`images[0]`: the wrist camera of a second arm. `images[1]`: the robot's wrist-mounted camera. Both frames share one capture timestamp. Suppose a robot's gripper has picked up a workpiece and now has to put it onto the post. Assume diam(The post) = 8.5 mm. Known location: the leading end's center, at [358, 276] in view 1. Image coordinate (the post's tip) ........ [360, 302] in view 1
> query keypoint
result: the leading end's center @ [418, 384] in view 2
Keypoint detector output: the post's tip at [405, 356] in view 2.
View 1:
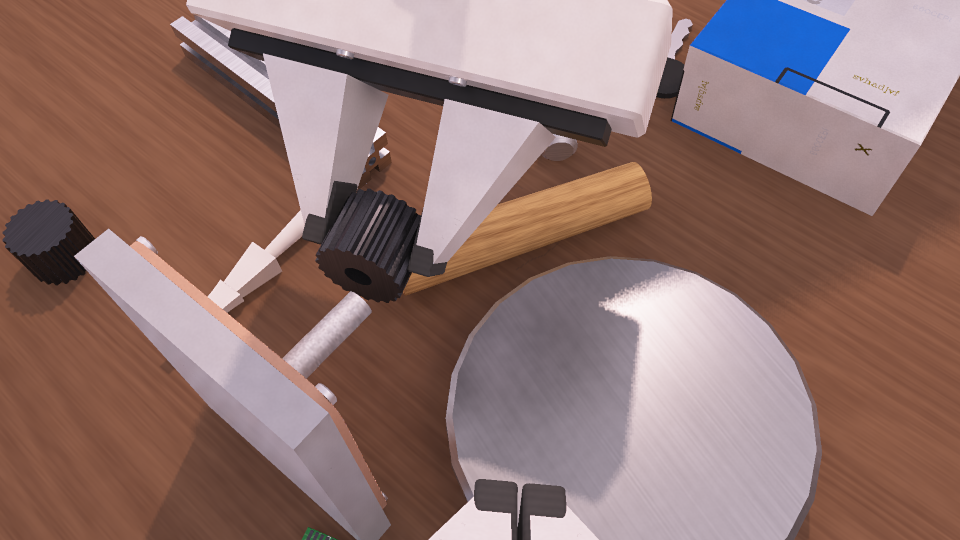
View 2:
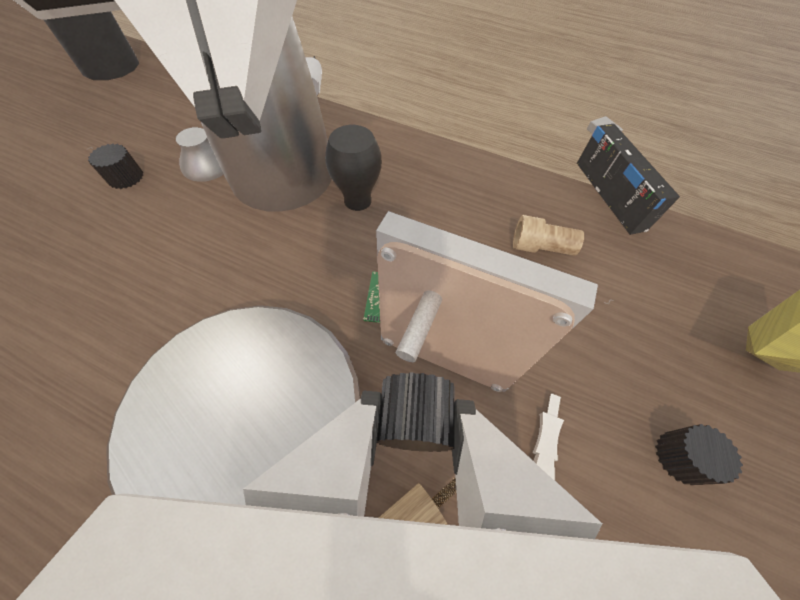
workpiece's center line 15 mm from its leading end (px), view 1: [378, 236]
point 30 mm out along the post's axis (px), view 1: [430, 233]
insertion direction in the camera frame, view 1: [-0.63, 0.67, -0.38]
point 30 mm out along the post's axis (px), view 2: [371, 430]
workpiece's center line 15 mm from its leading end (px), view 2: [416, 424]
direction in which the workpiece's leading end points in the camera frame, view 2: [0.08, -0.86, 0.50]
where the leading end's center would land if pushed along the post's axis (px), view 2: [425, 368]
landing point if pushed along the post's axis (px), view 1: [341, 292]
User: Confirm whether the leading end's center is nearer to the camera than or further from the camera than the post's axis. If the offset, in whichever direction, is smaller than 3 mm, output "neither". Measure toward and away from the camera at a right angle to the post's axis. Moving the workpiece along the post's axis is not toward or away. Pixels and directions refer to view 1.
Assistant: further
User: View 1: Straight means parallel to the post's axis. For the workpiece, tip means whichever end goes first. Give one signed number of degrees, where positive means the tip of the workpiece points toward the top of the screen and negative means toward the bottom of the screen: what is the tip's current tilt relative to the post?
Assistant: -16.7
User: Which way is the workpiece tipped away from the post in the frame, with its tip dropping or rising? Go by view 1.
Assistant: dropping
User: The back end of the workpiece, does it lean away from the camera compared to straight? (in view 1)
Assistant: Yes
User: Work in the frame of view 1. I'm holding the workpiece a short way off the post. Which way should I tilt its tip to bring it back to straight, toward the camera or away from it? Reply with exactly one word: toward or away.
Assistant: away
